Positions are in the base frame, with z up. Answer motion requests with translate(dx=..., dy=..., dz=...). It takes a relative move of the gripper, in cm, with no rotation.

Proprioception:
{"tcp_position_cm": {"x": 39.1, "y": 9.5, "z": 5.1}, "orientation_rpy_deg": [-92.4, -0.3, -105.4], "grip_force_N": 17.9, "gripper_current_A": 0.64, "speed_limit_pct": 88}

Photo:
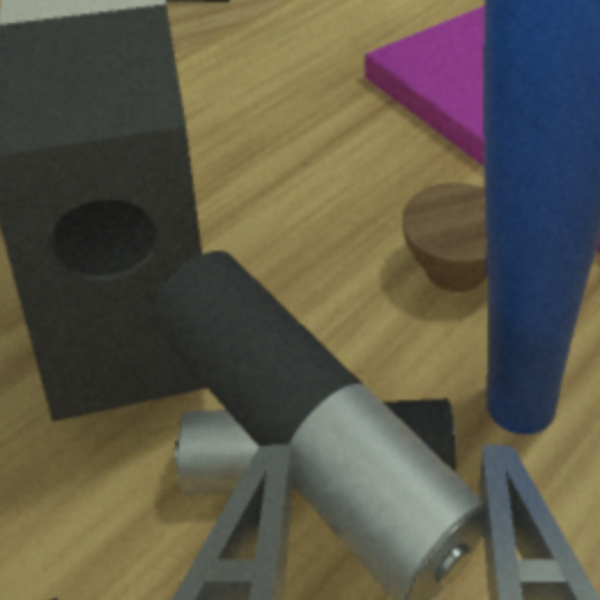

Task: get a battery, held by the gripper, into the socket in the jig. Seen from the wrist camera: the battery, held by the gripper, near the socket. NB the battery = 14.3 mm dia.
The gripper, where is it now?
{"x": 39.1, "y": 9.5, "z": 5.1}

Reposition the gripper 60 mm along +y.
translate(dx=0.0, dy=6.0, dz=0.0)
